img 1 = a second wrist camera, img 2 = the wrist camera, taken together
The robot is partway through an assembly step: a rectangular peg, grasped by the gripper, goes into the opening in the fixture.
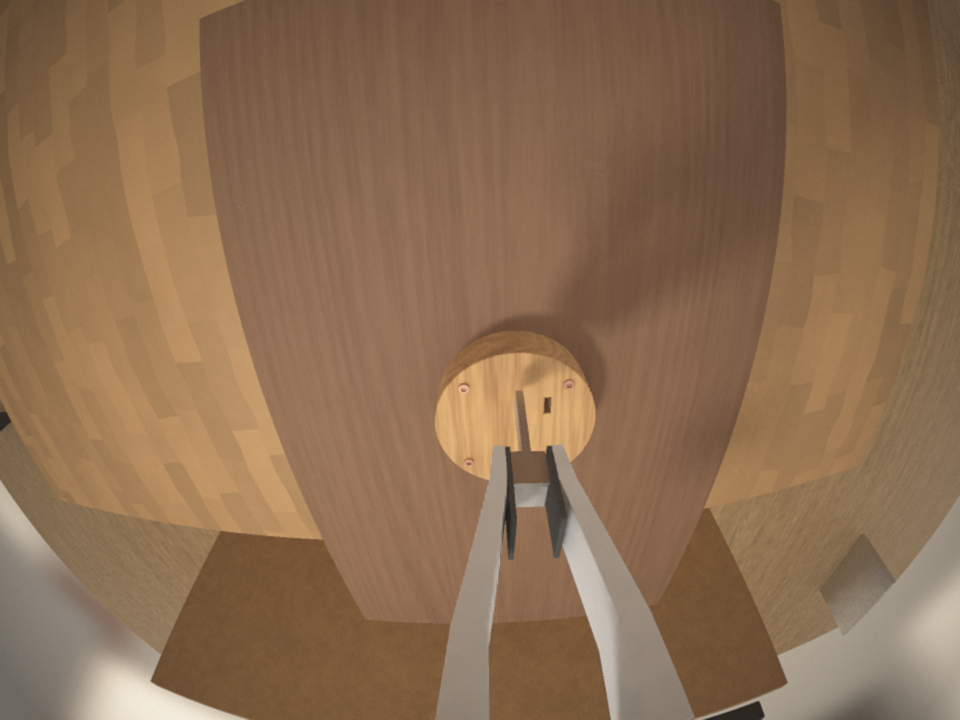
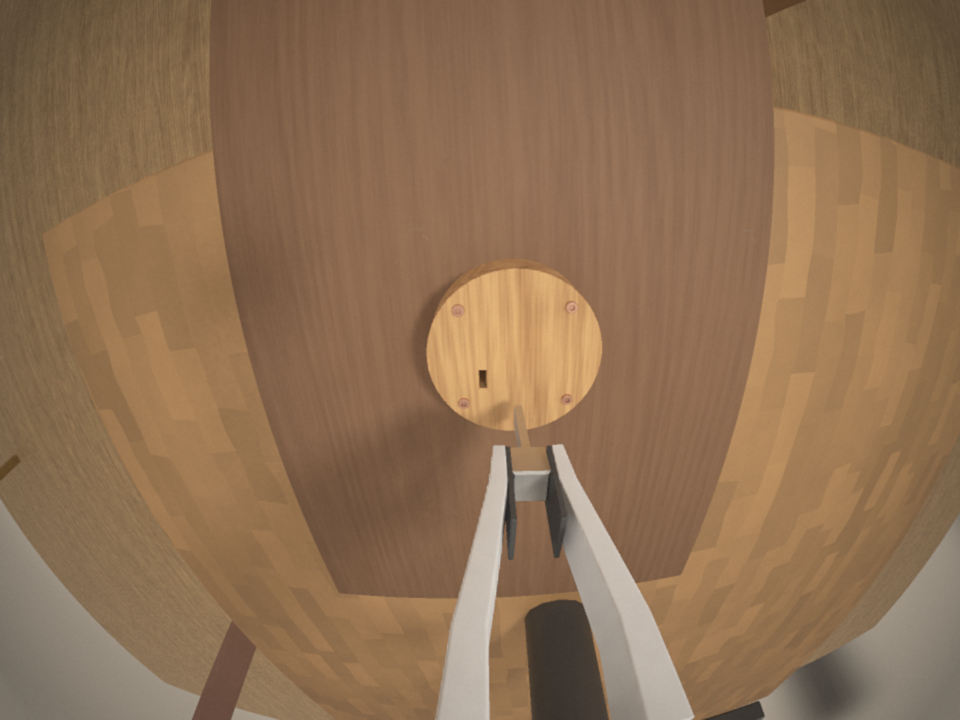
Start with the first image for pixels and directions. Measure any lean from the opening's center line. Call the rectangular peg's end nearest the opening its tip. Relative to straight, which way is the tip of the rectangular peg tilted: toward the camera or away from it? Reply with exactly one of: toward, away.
toward
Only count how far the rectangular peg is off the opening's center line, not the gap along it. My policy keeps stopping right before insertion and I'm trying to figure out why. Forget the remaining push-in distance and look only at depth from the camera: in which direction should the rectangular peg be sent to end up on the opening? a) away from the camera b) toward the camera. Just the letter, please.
a
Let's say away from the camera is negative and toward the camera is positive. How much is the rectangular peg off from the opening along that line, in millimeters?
+17.8 mm
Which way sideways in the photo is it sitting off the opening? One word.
left
